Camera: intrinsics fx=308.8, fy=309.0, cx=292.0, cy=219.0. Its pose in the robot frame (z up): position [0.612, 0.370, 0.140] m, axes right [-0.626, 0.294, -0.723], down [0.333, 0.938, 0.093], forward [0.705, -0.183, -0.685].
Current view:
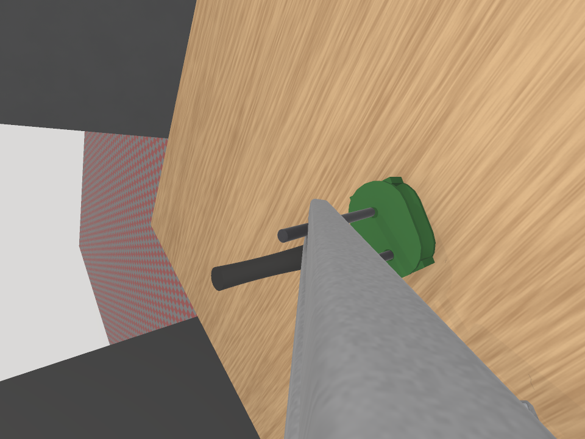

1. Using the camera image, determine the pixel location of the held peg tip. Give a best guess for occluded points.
[371, 212]
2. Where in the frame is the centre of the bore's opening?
[372, 212]
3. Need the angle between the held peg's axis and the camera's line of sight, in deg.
25 deg
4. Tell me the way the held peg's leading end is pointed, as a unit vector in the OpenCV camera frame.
[0.62, -0.13, 0.77]
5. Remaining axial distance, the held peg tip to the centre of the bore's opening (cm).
0.36 cm
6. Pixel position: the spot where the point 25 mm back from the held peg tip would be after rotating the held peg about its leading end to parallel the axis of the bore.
[336, 216]
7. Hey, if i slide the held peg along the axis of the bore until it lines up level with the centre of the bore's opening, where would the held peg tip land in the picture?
[375, 211]
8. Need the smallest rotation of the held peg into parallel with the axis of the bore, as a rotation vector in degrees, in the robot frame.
[5, 6, 0]
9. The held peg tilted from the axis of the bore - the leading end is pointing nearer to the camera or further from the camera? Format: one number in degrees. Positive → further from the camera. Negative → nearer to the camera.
7
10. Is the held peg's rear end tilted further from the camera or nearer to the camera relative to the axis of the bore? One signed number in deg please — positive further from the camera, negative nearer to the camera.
-7
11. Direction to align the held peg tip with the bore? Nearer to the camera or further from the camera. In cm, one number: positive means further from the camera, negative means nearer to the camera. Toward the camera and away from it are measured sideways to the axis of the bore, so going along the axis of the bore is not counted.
0.14
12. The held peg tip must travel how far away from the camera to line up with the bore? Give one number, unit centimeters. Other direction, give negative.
0.14
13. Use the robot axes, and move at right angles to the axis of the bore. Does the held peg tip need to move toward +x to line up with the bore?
Yes
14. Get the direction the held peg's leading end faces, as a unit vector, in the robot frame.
[0.11, -0.08, -0.99]
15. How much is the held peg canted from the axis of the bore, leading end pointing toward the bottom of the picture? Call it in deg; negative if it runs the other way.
-3
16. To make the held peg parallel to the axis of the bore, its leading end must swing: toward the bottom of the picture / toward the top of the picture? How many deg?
Down, 3 deg
